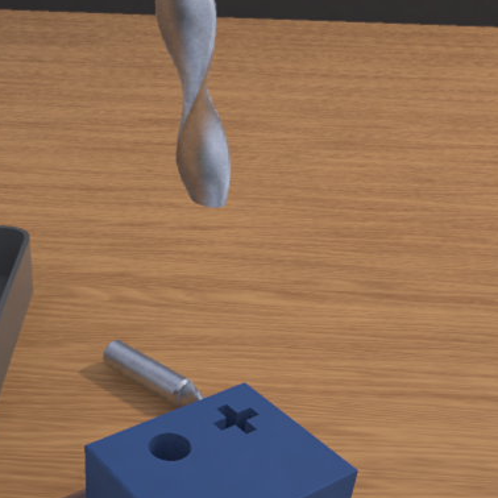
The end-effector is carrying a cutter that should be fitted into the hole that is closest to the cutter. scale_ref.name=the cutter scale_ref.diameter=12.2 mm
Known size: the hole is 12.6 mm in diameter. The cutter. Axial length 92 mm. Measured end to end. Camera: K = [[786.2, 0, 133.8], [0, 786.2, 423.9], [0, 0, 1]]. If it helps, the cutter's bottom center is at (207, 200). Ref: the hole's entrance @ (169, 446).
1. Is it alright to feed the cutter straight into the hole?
No. Tilt the cutter's tail end 11° right, pivoting on its bottom. Move the cutter 5 mm left and 3 mm toward the camera. Then push it straight in.
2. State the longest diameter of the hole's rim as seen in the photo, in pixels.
43 px
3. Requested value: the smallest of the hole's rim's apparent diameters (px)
28 px
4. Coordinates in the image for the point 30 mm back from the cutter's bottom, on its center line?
(191, 64)
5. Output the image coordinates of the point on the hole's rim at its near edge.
(168, 460)
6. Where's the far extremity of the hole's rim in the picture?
(171, 433)
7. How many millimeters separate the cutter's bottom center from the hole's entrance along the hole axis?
73 mm
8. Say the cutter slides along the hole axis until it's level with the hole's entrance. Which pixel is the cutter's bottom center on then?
(188, 440)
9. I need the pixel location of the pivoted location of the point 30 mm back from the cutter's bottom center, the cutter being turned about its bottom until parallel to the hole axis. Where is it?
(218, 63)
